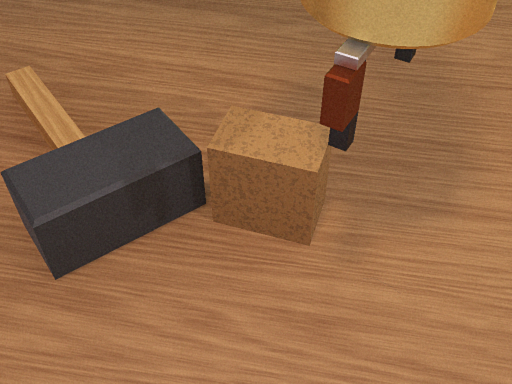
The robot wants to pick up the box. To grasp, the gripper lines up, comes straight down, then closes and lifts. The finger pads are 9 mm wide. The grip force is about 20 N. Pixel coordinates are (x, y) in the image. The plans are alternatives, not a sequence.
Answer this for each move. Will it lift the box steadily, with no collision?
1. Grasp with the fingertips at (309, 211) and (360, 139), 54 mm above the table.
No
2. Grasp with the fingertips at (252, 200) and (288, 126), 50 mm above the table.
Yes
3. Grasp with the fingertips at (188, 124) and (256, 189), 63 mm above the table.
No
